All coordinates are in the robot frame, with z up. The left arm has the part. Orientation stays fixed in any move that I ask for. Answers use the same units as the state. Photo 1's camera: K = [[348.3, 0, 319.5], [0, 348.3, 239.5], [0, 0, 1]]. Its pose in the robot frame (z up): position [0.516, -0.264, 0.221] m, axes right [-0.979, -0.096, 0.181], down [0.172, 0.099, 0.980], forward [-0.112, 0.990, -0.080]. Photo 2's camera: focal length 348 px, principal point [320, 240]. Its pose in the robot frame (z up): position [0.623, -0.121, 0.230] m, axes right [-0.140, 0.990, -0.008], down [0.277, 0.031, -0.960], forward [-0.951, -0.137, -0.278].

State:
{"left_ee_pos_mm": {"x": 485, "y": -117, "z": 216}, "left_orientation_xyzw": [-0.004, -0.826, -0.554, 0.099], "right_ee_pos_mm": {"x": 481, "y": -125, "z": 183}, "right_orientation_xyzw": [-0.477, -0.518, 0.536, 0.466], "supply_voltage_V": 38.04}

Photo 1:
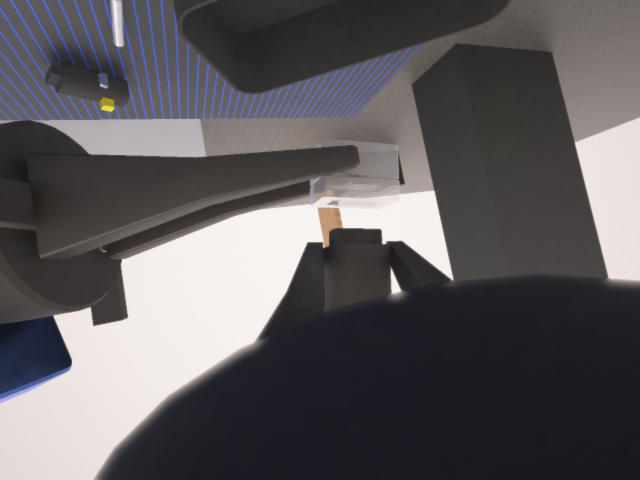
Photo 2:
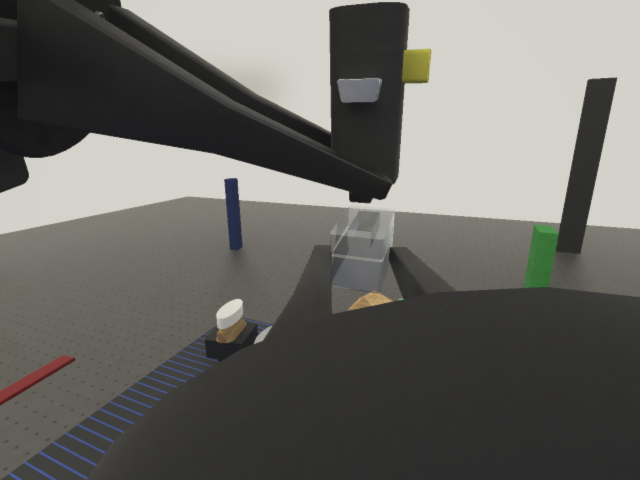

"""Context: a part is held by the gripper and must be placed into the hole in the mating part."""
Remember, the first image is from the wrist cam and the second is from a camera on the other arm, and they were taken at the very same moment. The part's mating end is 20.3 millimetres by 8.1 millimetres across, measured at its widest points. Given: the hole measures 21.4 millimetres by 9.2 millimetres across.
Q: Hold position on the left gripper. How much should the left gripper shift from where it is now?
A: {"x": 0, "y": 0, "z": 0}

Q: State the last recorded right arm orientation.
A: [-0.477, -0.518, 0.536, 0.466]
